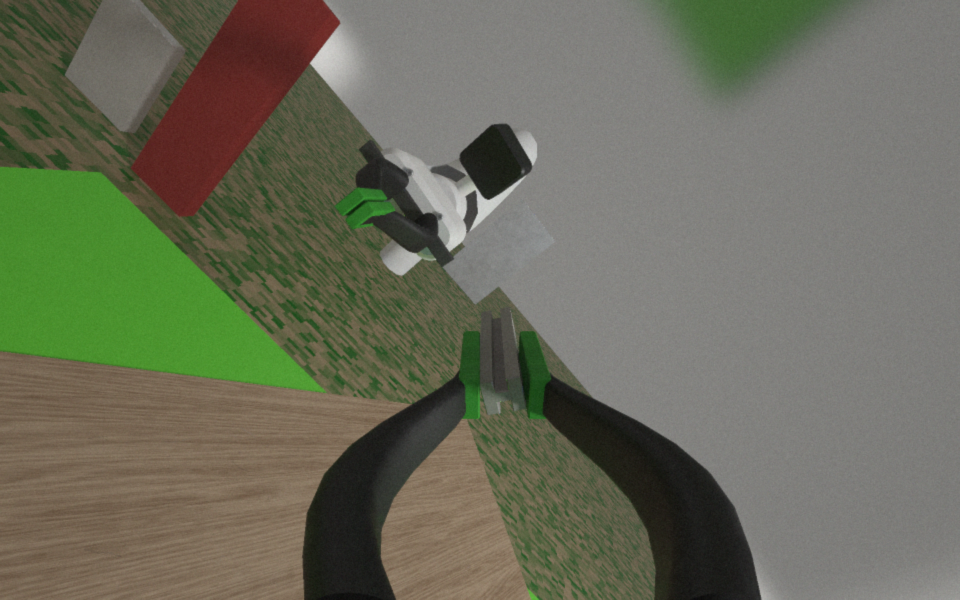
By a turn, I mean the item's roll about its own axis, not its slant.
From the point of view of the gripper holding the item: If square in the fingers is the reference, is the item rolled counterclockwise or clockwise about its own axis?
Counterclockwise

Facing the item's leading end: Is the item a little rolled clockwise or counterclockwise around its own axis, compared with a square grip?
Clockwise

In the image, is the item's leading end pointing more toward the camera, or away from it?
Away
